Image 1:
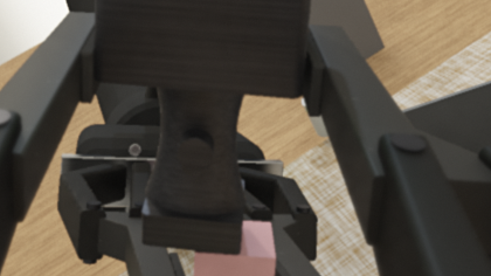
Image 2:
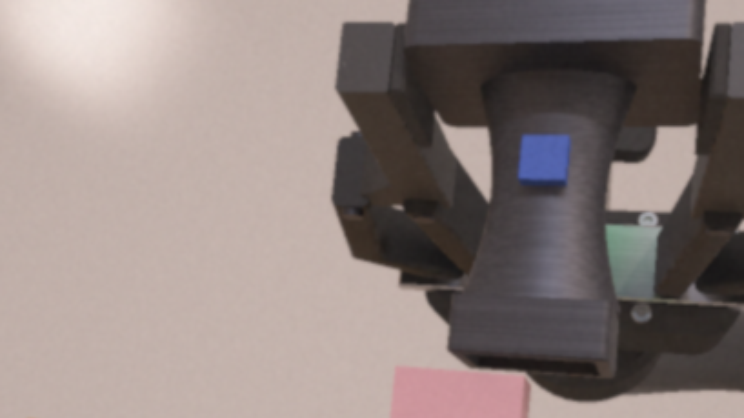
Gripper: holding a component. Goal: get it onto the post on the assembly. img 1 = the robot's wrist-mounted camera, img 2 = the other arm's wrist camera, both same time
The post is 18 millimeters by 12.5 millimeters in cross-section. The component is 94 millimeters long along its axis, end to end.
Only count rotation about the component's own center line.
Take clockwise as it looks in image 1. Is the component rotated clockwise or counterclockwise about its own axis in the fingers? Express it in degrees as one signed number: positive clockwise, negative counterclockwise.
4
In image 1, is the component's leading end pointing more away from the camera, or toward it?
away
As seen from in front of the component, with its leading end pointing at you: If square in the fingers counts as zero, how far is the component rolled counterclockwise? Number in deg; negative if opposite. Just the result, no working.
4
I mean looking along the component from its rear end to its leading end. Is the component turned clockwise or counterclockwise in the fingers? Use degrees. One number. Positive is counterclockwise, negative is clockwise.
-4
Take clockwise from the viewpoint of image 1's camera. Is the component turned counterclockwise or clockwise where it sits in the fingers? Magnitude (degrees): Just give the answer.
clockwise, 4 deg
